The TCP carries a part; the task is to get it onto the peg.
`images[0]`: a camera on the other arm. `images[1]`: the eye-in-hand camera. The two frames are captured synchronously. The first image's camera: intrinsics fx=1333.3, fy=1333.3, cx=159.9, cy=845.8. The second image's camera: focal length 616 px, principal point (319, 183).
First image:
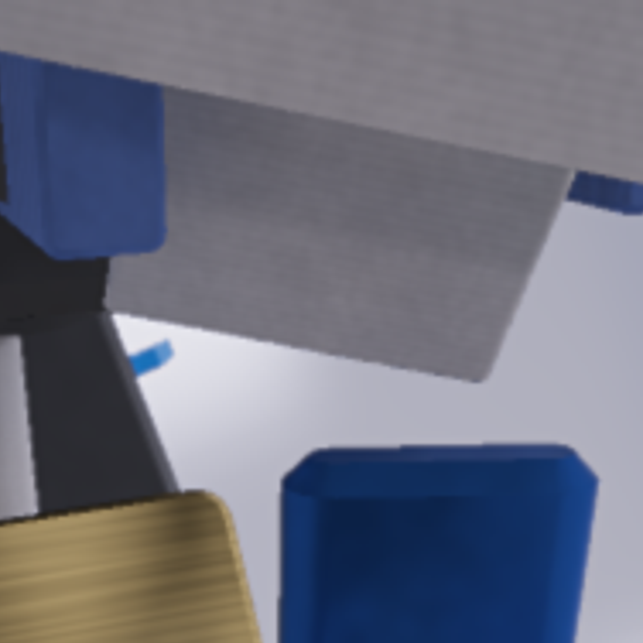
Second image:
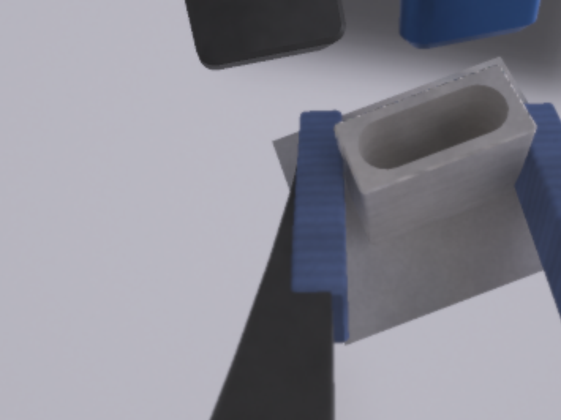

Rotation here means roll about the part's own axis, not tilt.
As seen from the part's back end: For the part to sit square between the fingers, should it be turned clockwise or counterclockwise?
Counterclockwise

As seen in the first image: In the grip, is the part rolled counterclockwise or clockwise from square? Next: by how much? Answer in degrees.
18.4° clockwise

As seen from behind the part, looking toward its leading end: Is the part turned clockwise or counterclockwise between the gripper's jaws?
Clockwise
